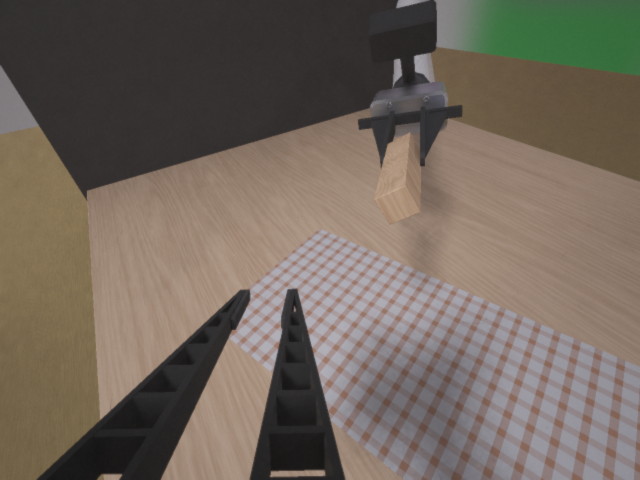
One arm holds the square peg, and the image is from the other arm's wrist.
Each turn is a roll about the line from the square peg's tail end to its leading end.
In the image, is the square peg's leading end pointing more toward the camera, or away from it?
Toward

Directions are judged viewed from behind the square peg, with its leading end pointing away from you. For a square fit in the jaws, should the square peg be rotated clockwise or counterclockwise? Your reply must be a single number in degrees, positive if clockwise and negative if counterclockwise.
-23

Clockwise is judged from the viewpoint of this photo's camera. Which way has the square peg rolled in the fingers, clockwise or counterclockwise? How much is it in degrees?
Counterclockwise, 23°

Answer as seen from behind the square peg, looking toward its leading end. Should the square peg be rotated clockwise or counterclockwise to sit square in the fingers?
Counterclockwise

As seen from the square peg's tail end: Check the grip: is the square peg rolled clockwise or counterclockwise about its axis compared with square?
Clockwise
